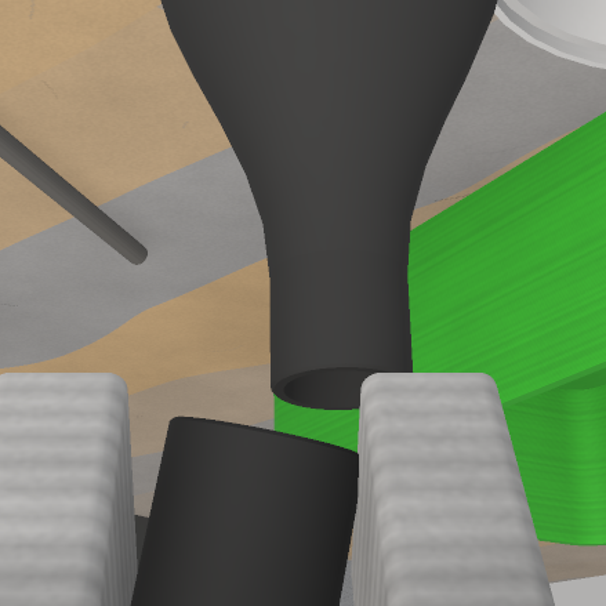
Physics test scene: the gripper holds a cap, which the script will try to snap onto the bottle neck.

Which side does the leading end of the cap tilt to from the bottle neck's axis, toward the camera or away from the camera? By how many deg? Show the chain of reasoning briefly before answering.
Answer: If it were straight, the cap would be seen about 74° from end-on
It's seen about 86° from end-on
Its tail end leans 86 - 74 = 12° away from the camera, so its leading end points toward the camera
So: 12° toward

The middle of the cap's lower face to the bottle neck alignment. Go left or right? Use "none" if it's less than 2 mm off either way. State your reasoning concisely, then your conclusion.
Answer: Leading end at (267, 437), bottle neck at (342, 389)
Gap along the axis ≈ 4.0 mm
Pushed straight on, it lands at (267, 386)
Its miss has a component of 74.7 px left
Scale that way ≈ 13.16 px/mm
Offset = 74.7 / 13.16 = 5.7 mm
So: Right

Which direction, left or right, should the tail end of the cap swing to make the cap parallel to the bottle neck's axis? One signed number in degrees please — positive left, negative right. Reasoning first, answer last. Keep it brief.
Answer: Leading end at (267, 437)
10 mm back along its center line: (241, 572)
If it were straight, that would be at (268, 573)
The difference has a component of 28.5 px left
At about 13.84 px/mm, that's 28.5 / 13.84 = 2.1 mm
Its tail end leans asin(2.1 / 10) = 12° that way, so its leading end points right
So: -12

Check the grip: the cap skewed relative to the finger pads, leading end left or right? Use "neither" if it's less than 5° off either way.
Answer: Right

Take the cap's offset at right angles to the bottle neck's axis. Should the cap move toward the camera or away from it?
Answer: away

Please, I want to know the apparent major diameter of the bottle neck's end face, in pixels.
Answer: 143

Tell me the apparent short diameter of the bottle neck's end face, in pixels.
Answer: 44

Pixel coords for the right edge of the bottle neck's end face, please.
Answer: (413, 388)

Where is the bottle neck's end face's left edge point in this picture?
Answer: (270, 390)

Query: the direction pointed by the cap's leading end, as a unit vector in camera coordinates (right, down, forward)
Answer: [0.20, -0.96, 0.22]

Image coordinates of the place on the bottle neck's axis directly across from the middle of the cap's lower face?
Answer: (343, 440)

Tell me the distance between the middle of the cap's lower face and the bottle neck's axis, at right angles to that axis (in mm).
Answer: 5.8
